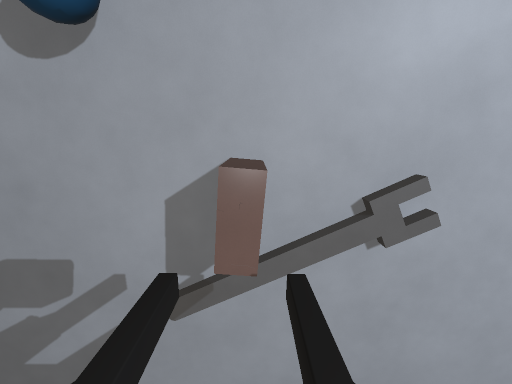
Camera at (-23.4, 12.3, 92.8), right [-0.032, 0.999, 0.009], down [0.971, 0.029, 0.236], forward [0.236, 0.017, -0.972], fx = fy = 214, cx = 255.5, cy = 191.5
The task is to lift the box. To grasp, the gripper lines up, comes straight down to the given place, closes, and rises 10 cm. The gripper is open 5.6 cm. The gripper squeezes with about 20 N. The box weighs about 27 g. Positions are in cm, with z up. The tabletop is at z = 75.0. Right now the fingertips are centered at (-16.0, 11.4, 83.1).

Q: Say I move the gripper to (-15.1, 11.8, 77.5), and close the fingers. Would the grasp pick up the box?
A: Yes.

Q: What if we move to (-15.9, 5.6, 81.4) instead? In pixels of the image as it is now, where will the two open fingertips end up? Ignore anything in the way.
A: (90, 265) and (185, 266)

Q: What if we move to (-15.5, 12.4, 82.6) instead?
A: (201, 286) and (303, 287)

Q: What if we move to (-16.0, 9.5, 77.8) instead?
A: (176, 238) and (250, 239)
